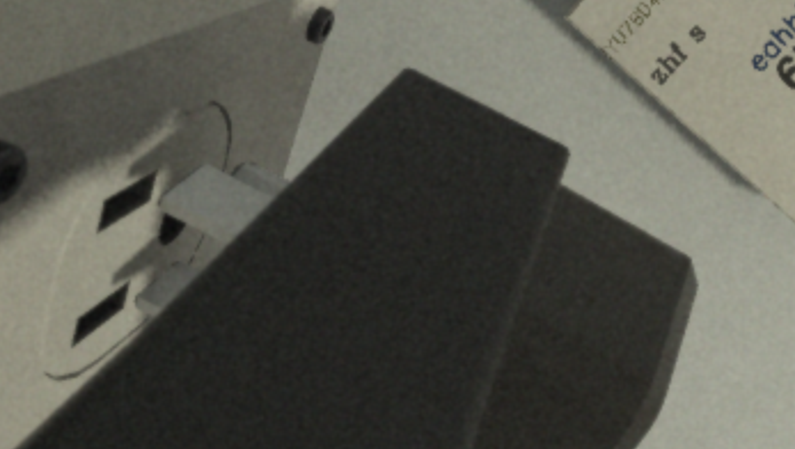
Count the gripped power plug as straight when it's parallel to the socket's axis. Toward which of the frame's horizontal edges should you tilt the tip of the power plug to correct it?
Toward the bottom edge
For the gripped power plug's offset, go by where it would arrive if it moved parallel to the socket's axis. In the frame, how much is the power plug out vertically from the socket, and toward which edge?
4.6 mm, toward the top edge
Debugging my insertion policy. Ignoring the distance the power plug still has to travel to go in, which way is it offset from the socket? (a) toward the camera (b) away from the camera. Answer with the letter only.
a
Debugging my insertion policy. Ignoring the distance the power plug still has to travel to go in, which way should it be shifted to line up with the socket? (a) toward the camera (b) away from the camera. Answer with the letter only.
b
